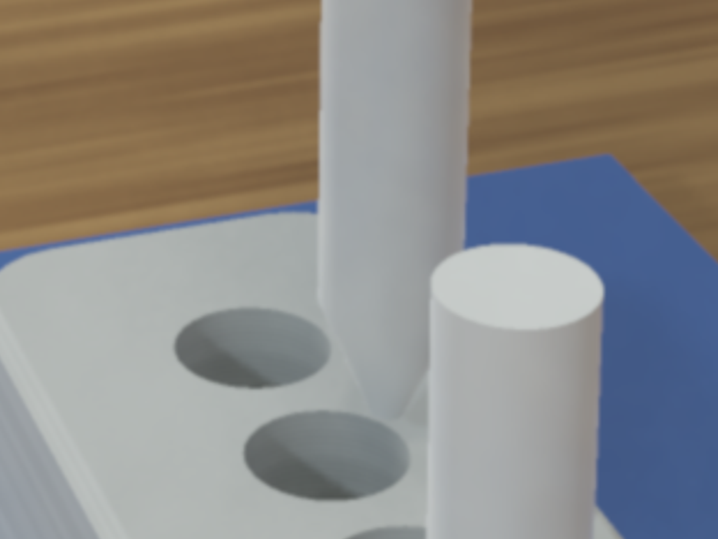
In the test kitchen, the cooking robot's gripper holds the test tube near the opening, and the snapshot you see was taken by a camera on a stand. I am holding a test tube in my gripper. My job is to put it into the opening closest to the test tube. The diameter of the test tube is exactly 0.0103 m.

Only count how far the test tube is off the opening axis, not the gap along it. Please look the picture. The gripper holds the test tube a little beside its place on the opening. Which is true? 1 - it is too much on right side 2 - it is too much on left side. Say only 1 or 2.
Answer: 1

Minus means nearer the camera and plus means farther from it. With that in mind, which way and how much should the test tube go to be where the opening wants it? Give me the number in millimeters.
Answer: -2 mm

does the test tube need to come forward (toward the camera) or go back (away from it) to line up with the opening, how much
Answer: forward, 2 mm
